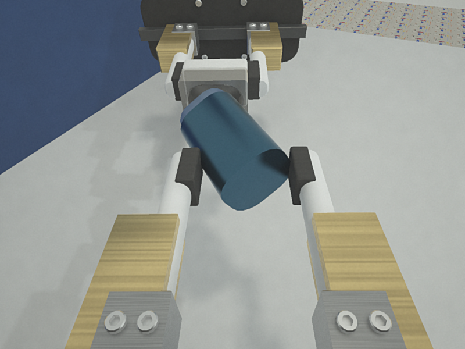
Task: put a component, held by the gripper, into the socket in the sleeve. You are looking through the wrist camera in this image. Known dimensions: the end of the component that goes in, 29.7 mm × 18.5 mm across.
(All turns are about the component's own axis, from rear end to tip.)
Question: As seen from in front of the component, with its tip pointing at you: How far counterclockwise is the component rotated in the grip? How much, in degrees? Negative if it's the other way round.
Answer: -28
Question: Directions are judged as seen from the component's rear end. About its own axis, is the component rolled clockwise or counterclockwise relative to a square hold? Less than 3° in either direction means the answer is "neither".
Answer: Counterclockwise
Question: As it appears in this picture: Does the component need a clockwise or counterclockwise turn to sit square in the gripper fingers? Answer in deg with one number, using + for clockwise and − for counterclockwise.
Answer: 28
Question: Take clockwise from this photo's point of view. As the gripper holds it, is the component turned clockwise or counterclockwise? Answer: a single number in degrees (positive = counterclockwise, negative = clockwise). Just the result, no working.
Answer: 28
